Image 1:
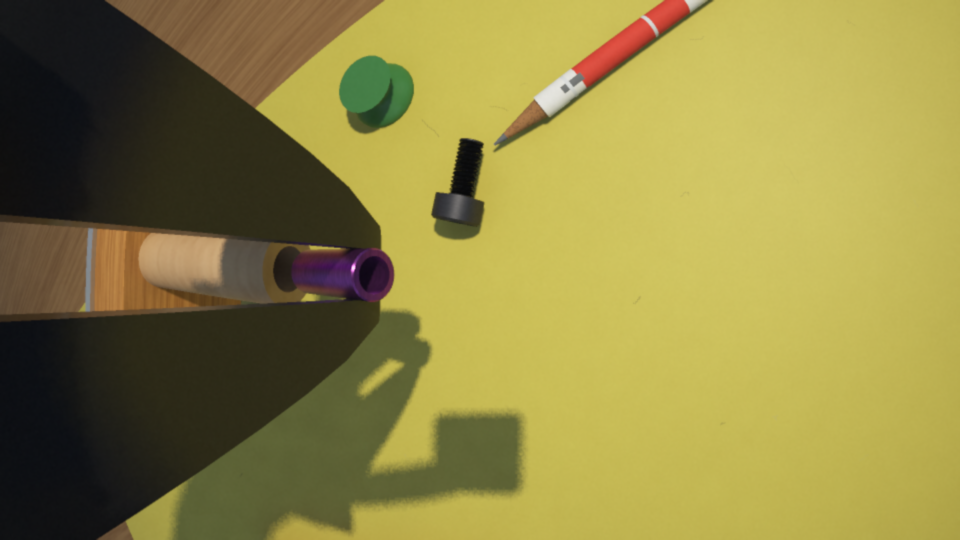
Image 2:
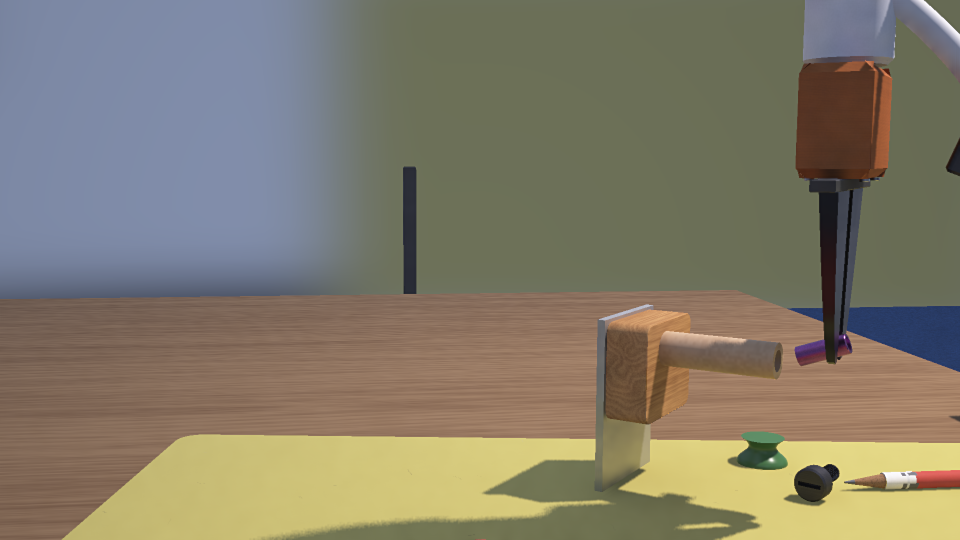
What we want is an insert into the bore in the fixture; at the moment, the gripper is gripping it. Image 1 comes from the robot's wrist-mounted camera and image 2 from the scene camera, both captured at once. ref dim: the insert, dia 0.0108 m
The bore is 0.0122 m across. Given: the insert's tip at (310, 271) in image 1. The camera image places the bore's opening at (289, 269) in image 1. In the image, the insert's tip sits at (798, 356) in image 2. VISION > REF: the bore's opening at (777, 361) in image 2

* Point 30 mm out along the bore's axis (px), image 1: (384, 277)
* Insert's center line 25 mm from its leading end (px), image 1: (369, 274)
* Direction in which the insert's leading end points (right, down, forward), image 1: [-0.75, -0.03, 0.66]
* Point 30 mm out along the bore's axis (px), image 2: (835, 367)
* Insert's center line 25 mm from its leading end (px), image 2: (845, 344)
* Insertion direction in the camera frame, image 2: [-0.84, -0.07, 0.53]
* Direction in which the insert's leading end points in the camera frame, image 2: [-0.81, 0.29, 0.52]
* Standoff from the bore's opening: 11 mm
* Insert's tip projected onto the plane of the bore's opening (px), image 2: (778, 354)
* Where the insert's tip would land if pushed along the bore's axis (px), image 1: (279, 268)
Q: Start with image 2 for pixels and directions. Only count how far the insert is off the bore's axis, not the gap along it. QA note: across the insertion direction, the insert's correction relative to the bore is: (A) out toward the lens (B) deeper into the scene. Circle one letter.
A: B
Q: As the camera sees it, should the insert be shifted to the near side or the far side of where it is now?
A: the far side
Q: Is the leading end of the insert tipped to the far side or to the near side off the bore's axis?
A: Far side
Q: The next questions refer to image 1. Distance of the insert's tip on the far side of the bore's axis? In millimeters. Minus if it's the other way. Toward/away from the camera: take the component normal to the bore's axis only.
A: -4
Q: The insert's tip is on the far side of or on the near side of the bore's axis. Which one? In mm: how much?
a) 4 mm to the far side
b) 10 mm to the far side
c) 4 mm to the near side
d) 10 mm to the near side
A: c
